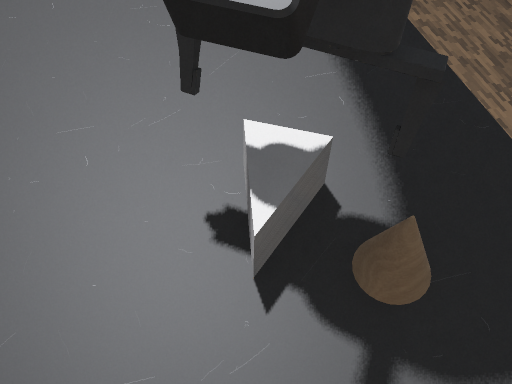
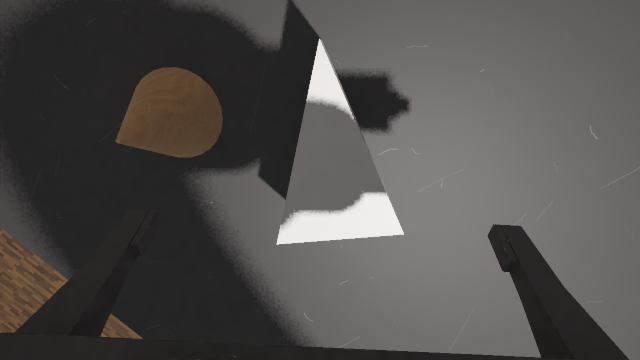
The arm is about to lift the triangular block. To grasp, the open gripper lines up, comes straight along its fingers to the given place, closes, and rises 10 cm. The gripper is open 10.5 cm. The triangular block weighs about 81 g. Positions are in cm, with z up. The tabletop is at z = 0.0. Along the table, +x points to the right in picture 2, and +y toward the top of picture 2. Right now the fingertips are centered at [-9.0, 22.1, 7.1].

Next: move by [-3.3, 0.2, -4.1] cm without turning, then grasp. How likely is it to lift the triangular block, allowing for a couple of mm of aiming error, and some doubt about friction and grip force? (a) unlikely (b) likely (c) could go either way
a

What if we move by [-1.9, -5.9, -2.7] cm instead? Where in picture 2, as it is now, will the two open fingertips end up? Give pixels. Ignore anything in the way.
[167, 303] and [399, 314]

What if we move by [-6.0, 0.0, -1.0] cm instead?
[3, 200] and [302, 212]
